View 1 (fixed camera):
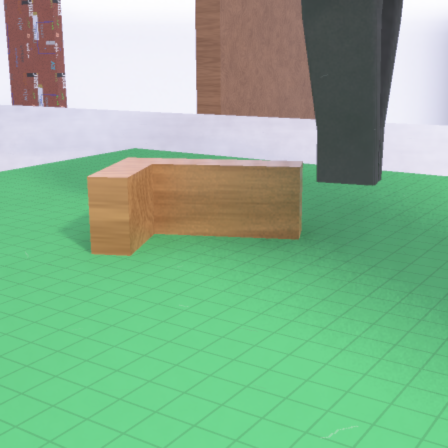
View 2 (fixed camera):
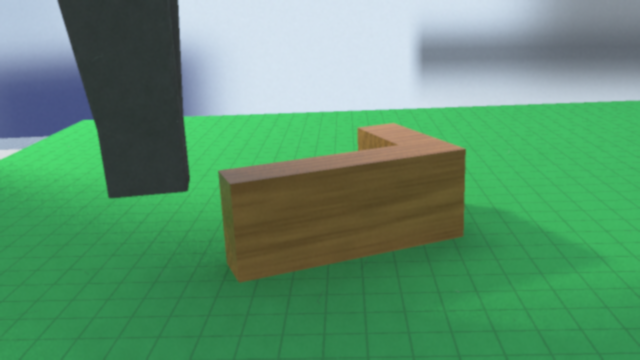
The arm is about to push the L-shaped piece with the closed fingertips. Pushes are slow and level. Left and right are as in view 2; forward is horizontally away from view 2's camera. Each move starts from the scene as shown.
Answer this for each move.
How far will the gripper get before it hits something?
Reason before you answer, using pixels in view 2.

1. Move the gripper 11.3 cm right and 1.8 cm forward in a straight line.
Path of the gripper's tip: [150, 187] to [506, 157]
Height above the table: 2.6 cm to 2.6 cm
After 1.0 cm, a finger hits the L-shaped piece at [220, 170].
Answer: About 1.0 cm

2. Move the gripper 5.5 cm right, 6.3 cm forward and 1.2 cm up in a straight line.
Path of the gripper's tip: [150, 187] to [328, 105]
Height above the table: 2.6 cm to 3.8 cm
Nothing is in the way.
Answer: All the way
